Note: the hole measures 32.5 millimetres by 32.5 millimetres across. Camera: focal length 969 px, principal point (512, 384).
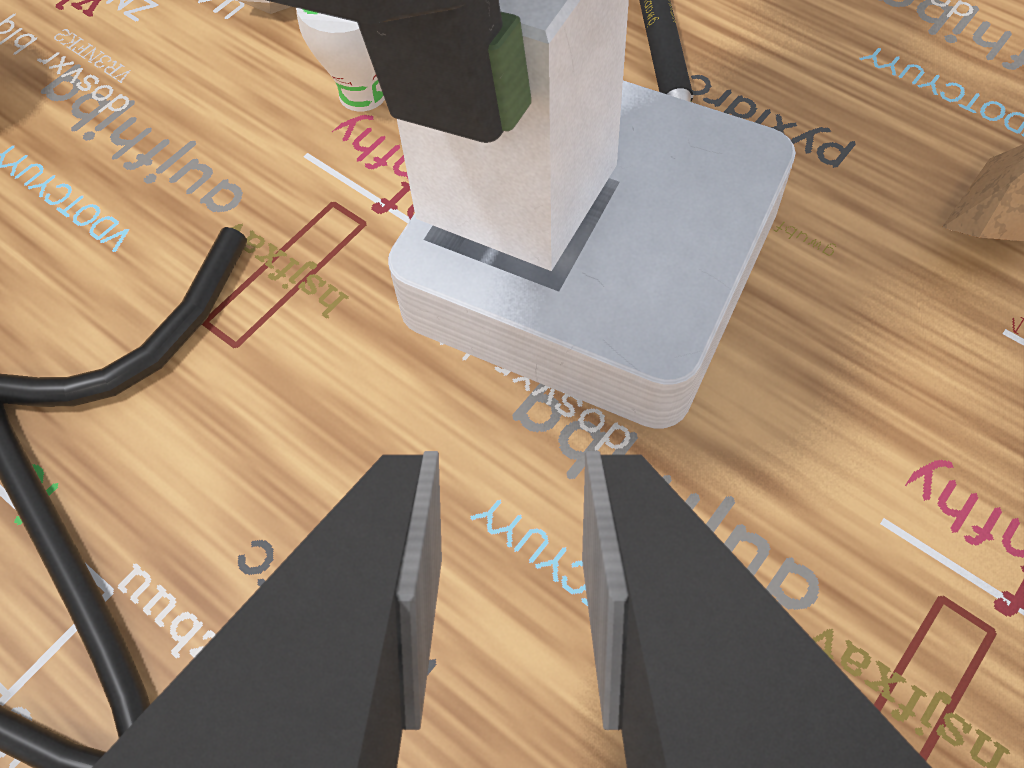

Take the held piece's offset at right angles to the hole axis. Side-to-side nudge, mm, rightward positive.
0.9 mm
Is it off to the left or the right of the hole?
left
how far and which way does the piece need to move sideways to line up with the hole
0.9 mm right
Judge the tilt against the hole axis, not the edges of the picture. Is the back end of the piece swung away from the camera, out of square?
Yes
